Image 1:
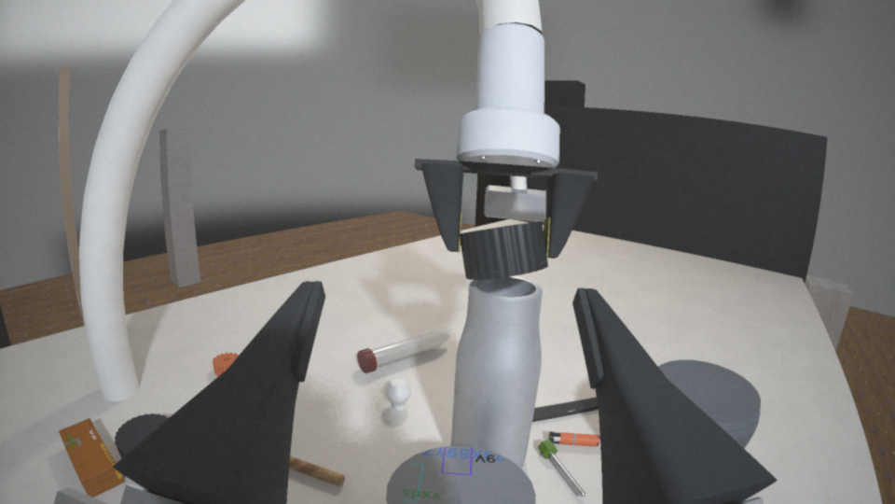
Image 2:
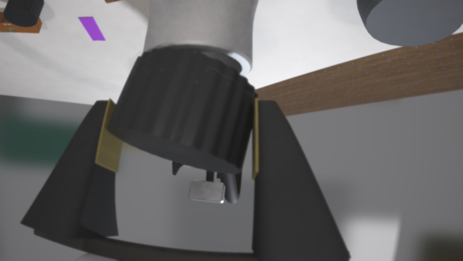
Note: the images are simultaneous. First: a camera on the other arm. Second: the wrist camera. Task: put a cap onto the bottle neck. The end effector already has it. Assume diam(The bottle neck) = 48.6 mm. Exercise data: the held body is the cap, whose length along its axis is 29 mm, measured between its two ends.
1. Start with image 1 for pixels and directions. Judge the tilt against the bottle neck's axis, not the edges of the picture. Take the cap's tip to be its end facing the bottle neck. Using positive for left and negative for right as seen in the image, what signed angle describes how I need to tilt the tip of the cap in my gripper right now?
13°
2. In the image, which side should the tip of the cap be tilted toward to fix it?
Left
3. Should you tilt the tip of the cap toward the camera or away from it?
away
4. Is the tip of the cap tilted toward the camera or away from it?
toward
